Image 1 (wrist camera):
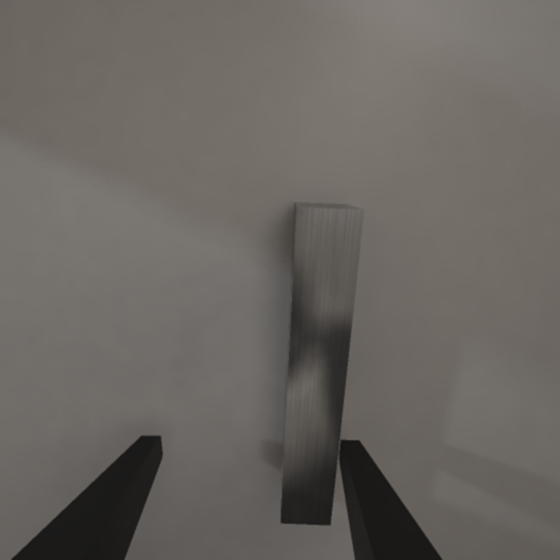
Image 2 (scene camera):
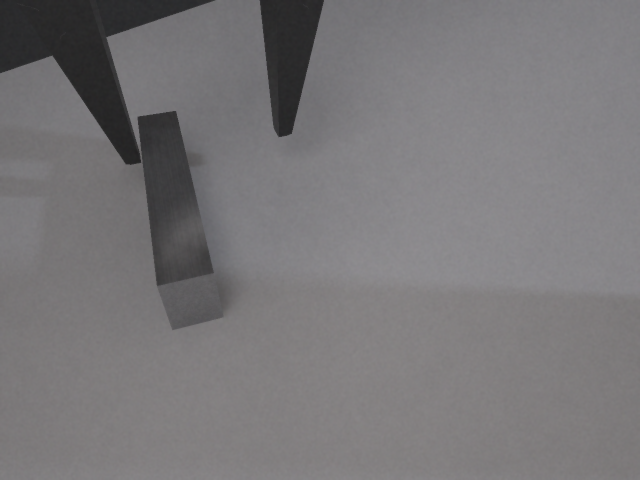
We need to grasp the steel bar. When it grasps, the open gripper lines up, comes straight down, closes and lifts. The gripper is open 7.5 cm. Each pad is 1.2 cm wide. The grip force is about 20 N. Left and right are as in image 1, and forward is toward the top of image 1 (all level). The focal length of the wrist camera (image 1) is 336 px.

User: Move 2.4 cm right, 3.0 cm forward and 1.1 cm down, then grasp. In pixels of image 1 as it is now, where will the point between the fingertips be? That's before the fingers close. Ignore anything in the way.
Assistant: (308, 371)

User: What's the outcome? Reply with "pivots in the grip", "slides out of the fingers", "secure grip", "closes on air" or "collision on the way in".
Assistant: secure grip
